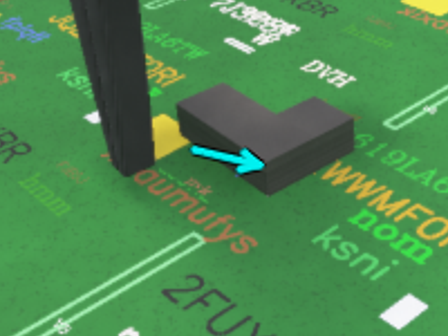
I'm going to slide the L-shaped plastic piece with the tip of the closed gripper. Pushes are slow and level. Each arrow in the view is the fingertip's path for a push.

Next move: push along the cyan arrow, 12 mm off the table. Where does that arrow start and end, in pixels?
From [194, 149] to [259, 165]

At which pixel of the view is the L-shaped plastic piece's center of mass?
[262, 135]

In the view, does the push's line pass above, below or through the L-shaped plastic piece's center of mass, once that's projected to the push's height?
Below it

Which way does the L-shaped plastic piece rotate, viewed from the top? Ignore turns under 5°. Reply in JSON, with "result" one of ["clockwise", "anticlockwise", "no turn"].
{"result": "anticlockwise"}
